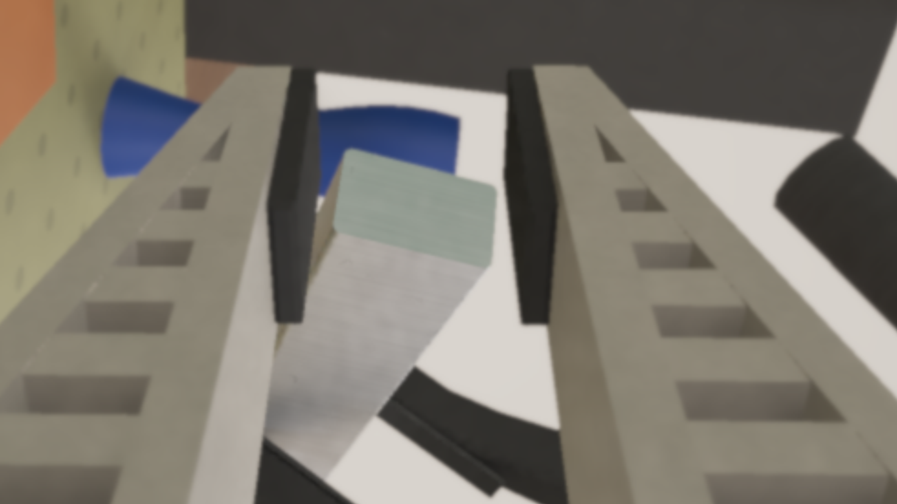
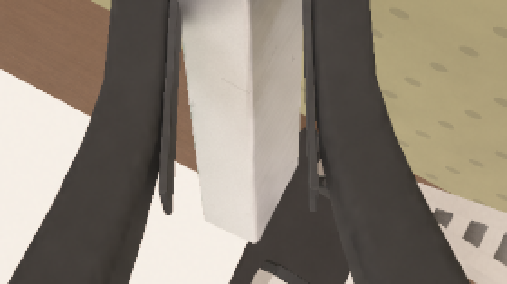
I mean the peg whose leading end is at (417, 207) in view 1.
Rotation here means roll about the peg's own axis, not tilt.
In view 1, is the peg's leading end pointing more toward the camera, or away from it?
toward

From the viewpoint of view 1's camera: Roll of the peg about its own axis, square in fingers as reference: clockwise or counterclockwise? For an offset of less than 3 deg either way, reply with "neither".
counterclockwise
